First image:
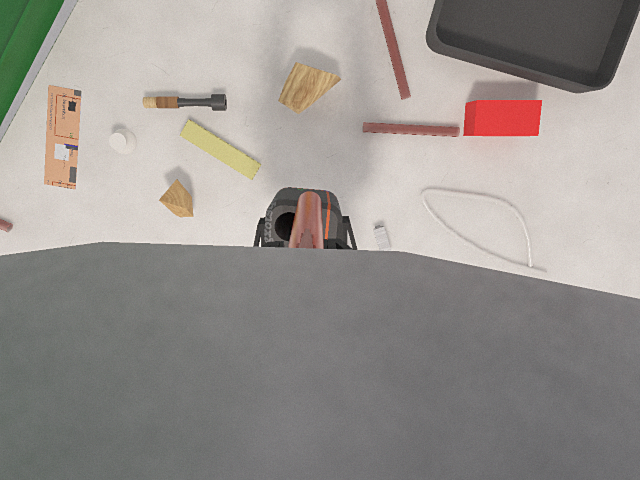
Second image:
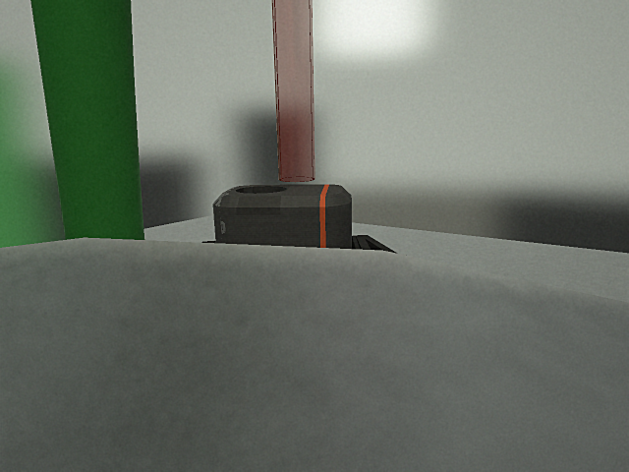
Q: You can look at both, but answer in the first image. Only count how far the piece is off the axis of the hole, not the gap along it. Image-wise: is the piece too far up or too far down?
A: Too far up

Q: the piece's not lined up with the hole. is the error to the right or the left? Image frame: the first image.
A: to the right

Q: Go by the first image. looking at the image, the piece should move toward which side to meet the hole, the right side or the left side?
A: the left side

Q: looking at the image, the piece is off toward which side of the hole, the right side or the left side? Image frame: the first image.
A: the right side

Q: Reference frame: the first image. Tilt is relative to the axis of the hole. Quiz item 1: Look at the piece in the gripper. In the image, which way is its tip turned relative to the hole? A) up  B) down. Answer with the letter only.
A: A

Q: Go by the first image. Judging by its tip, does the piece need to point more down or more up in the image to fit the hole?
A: down

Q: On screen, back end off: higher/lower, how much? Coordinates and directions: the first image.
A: Lower, 2°
